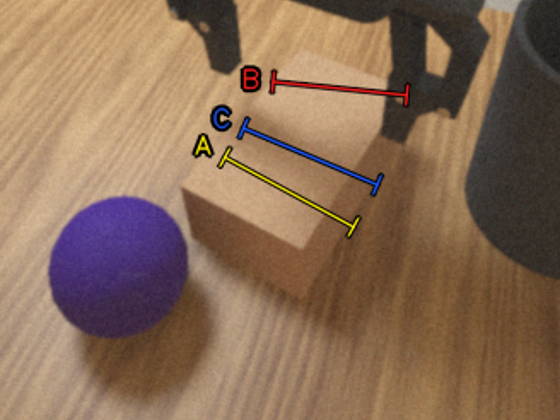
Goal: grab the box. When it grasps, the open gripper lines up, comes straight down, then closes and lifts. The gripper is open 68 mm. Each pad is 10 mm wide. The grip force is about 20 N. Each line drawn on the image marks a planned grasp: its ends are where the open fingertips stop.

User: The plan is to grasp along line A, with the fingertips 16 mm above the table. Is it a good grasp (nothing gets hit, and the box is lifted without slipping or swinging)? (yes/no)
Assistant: yes
